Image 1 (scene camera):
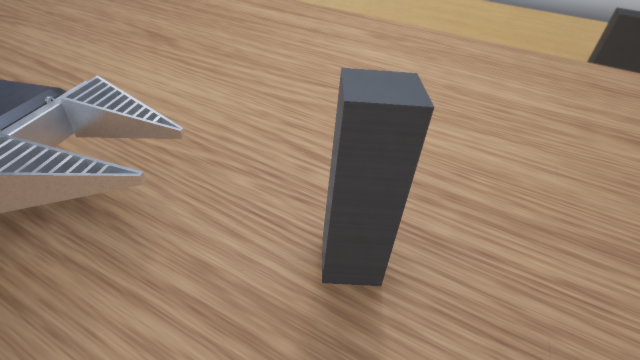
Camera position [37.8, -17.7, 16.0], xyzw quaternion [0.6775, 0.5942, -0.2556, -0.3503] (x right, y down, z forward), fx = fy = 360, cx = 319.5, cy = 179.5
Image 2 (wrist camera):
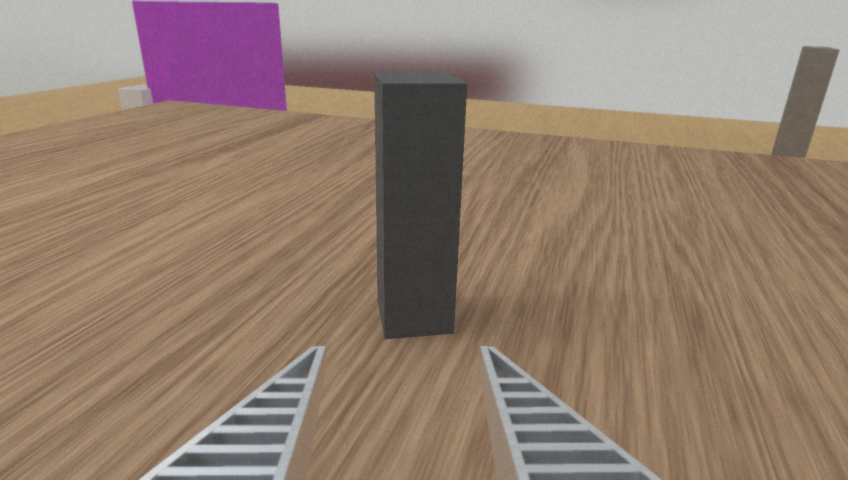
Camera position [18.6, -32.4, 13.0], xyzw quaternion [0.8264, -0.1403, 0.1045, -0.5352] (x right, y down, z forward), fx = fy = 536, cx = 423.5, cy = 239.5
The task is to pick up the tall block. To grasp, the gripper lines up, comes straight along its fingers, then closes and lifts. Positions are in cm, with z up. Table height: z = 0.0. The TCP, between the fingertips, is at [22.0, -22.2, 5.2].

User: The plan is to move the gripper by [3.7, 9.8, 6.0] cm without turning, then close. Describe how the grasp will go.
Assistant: The fingers miss it, and close on air.

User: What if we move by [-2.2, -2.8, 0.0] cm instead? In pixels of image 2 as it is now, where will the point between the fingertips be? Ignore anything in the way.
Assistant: [336, 464]

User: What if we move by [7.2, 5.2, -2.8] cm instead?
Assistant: [537, 303]

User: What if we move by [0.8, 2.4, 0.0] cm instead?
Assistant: [403, 302]

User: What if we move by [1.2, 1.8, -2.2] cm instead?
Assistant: [422, 372]

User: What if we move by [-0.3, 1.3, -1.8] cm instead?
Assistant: [378, 384]

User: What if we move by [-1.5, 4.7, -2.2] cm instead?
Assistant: [313, 336]
